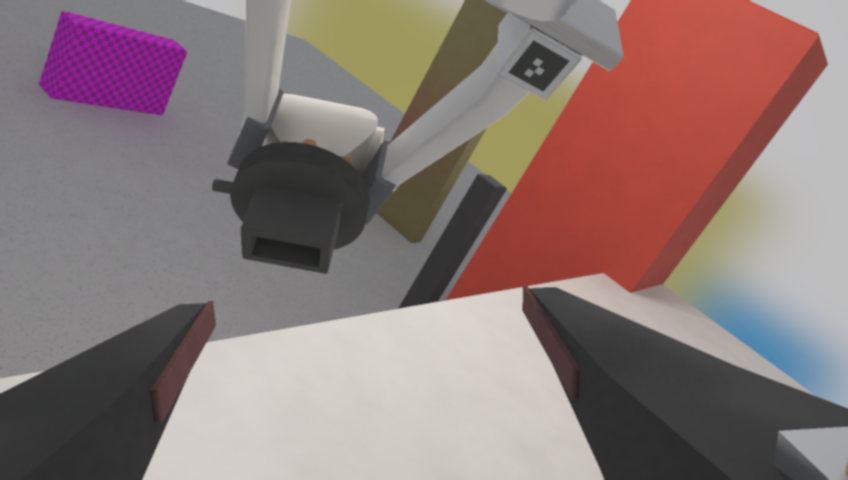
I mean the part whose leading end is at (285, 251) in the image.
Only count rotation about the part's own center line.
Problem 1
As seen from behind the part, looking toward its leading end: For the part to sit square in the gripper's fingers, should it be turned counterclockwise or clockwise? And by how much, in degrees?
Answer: 19.0 degrees counterclockwise
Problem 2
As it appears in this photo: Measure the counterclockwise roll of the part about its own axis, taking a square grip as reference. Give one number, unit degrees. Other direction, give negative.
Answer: 19.0
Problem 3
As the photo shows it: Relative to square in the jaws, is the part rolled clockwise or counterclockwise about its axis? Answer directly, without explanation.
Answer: counterclockwise
